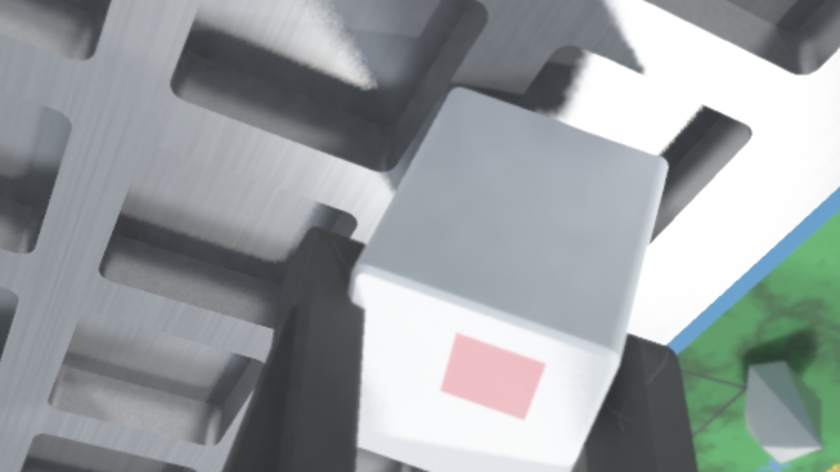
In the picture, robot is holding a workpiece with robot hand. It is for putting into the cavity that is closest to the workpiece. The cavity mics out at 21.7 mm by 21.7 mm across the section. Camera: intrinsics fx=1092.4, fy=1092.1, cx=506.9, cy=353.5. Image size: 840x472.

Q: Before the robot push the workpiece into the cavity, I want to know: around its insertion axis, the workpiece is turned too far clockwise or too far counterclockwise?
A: Too far counterclockwise
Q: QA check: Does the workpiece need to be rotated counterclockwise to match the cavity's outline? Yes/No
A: No
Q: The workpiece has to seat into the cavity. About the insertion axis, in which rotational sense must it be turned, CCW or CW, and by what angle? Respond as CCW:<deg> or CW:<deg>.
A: CW:16.8
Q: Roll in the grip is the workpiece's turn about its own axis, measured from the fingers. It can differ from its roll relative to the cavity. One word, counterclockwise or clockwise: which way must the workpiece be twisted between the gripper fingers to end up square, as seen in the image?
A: clockwise
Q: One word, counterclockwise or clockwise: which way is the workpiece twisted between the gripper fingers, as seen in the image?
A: counterclockwise
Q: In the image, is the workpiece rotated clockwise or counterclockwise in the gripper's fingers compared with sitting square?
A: counterclockwise
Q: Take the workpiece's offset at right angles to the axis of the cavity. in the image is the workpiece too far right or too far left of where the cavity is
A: too far left
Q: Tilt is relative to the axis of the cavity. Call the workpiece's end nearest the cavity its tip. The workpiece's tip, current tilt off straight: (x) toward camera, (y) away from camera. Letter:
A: y
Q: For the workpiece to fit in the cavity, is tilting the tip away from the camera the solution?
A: No
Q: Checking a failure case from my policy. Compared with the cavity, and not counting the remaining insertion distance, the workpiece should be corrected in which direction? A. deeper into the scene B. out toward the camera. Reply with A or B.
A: B
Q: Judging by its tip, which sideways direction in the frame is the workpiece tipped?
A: Right
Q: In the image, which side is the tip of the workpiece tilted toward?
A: Right
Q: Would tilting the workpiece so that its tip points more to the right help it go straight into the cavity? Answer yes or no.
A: no
